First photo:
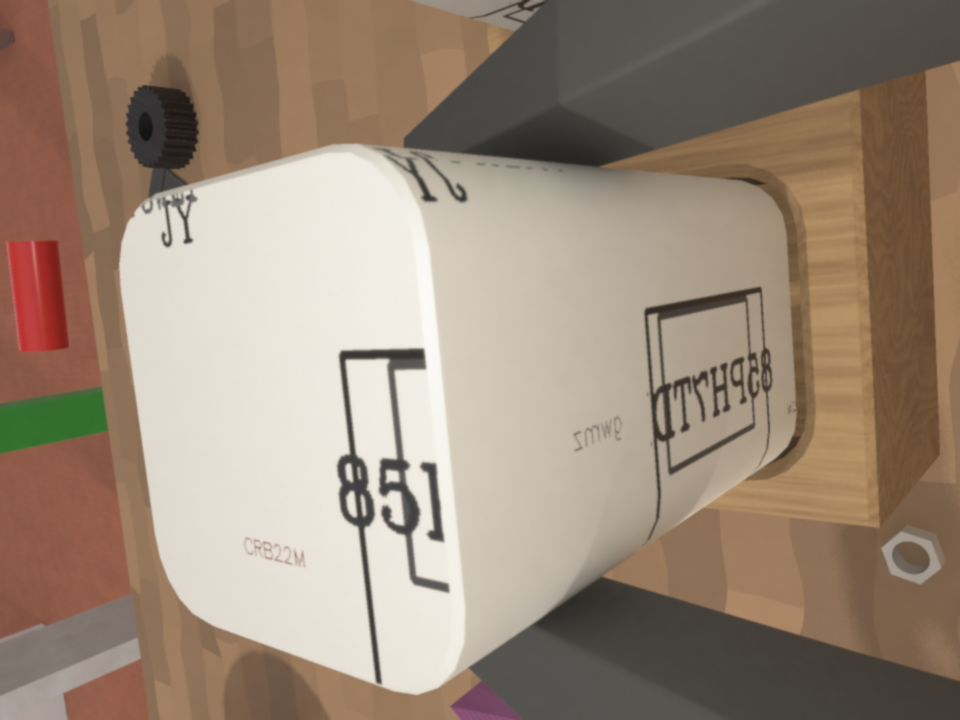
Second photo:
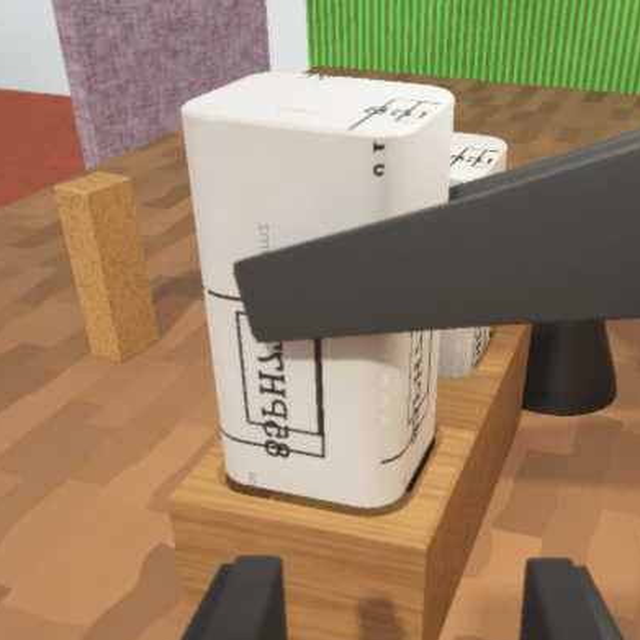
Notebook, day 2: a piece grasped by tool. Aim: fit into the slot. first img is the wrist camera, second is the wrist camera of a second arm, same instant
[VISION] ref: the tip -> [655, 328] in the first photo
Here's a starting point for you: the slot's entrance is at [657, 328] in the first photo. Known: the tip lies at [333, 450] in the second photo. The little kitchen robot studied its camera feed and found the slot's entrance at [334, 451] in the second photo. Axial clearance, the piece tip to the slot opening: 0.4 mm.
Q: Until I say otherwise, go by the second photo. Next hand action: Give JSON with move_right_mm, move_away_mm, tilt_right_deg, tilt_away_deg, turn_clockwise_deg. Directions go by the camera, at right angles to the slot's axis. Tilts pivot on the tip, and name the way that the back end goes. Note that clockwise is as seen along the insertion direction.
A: {"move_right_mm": 0.0, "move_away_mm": 0.0, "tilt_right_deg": 0, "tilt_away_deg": 0, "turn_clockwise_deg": 0}
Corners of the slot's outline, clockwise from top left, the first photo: [533, 208], [789, 166], [806, 474], [555, 453]
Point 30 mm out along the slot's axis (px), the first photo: [563, 351]
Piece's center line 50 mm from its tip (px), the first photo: [477, 370]
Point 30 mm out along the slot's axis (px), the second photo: [330, 346]
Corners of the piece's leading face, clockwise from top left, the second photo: [286, 397], [437, 424], [390, 513], [217, 479]
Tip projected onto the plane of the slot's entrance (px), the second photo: [333, 451]
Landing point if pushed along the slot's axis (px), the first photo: [656, 328]
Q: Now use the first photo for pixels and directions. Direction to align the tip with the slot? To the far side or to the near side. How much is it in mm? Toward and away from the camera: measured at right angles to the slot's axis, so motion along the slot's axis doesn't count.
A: Near side, 0.1 mm
